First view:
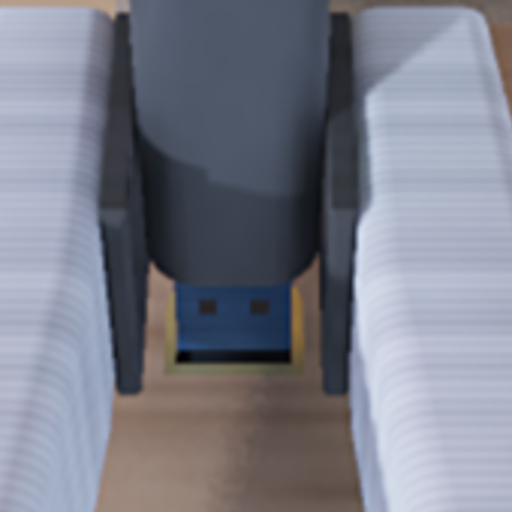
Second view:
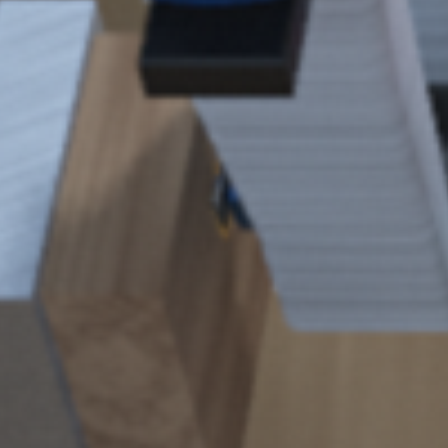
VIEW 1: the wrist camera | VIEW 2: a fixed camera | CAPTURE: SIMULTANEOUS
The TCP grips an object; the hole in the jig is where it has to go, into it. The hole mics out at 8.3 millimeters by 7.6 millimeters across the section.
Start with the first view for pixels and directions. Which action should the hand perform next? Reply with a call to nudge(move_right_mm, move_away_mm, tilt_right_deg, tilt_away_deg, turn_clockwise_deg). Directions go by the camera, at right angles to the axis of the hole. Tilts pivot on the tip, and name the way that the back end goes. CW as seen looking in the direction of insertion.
nudge(0.0, 0.1, 0, 0, 0)
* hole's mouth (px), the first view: [234, 314]
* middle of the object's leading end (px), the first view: [234, 303]
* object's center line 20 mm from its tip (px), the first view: [232, 134]
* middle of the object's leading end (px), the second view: [238, 191]
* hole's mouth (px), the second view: [224, 191]
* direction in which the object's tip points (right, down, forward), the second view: [-0.99, 0.01, 0.13]
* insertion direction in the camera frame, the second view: [-0.99, 0.00, 0.13]
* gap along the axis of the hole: 1.6 mm
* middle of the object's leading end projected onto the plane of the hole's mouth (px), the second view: [224, 191]
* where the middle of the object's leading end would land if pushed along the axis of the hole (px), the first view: [235, 315]
